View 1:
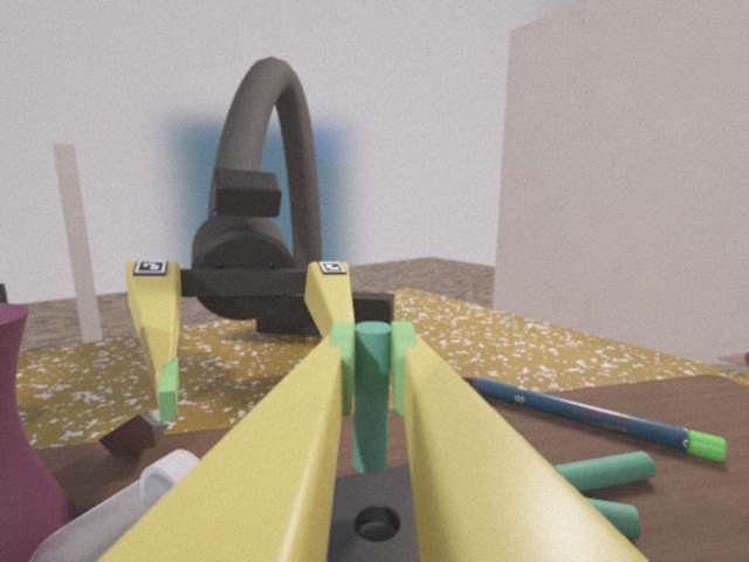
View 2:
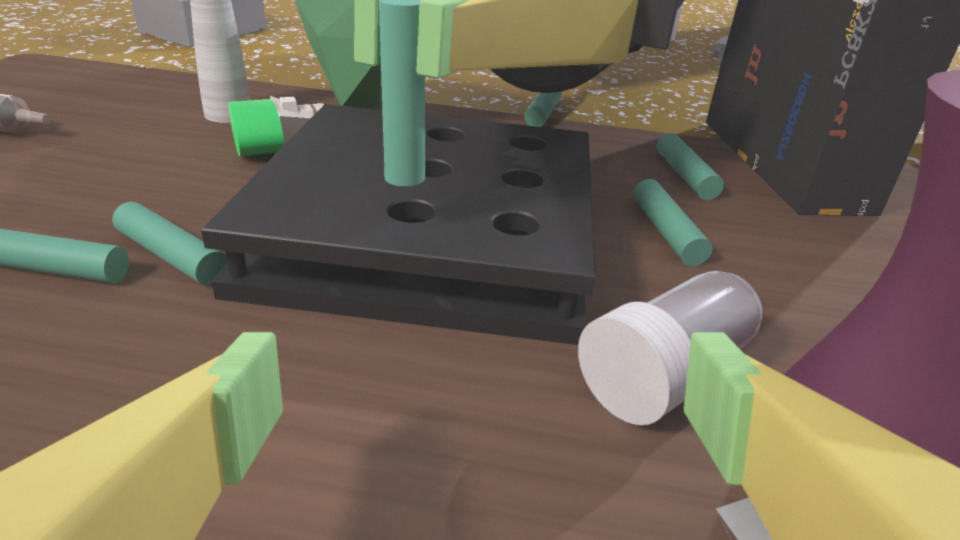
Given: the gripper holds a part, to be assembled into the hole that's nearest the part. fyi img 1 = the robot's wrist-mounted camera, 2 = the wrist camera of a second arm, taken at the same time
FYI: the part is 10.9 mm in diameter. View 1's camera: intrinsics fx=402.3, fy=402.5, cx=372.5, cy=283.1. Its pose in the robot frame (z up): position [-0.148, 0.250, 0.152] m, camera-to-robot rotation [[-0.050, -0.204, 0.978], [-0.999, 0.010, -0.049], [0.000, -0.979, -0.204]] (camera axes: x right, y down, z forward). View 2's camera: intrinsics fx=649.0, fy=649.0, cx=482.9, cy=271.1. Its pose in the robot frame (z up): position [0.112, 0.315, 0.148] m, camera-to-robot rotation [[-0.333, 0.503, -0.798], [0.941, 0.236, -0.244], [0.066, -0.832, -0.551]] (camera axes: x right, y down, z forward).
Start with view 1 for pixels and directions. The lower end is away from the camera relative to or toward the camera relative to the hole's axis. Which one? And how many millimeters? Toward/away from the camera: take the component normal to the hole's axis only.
8.2 mm away
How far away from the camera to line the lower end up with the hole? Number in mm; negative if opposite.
-8.2
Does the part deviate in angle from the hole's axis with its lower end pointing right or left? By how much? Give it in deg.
1° left
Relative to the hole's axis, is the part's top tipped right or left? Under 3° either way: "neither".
neither
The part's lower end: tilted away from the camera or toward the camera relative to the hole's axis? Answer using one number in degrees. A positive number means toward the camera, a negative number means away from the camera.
-1
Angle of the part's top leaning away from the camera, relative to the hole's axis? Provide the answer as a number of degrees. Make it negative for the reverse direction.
-1
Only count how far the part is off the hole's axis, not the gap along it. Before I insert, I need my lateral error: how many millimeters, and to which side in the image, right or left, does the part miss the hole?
2.1 mm, left
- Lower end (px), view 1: x=370, y=462
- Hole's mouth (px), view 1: x=376, y=521
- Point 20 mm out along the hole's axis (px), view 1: x=376, y=463
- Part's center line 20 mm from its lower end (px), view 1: x=371, y=405
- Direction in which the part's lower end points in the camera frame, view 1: [-0.02, 0.98, 0.22]
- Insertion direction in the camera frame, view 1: [0.00, 0.98, 0.20]
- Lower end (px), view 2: x=404, y=177
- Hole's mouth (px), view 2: x=411, y=210
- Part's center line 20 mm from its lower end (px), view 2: x=403, y=105
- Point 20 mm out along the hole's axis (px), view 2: x=412, y=147
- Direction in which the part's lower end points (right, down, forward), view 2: [-0.05, 0.85, 0.53]
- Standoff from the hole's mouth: 14.5 mm
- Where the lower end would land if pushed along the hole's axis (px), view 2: x=404, y=224
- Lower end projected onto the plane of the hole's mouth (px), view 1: x=370, y=502
